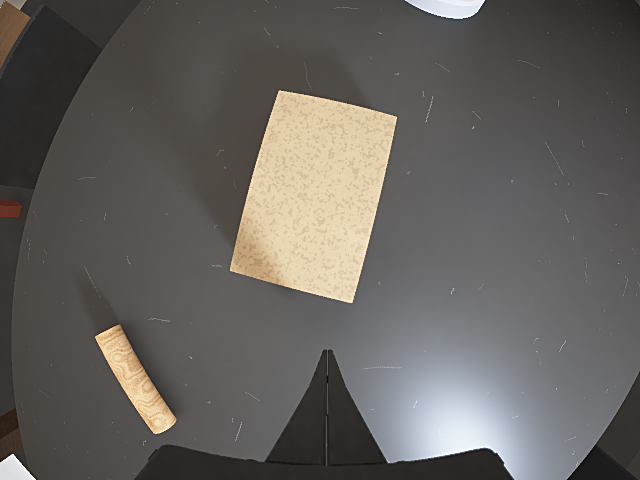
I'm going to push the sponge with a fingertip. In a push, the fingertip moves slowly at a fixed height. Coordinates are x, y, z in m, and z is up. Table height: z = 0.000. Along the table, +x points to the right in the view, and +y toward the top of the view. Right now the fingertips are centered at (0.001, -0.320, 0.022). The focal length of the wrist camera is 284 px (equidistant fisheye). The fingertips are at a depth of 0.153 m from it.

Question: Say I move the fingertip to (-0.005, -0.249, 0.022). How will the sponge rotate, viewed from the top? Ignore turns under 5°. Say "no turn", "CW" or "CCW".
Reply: no turn
